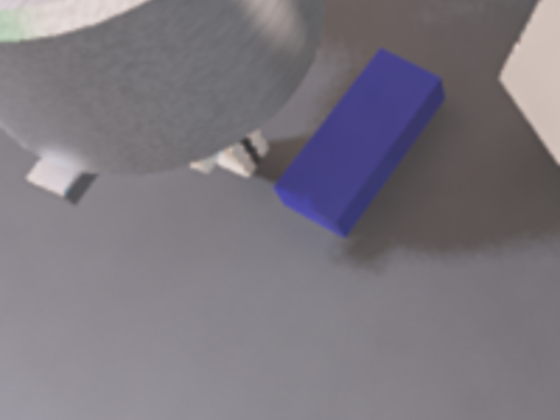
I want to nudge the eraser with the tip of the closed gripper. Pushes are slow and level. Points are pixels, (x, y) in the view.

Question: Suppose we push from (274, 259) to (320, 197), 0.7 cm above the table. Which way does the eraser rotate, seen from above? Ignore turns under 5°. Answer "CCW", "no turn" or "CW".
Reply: no turn
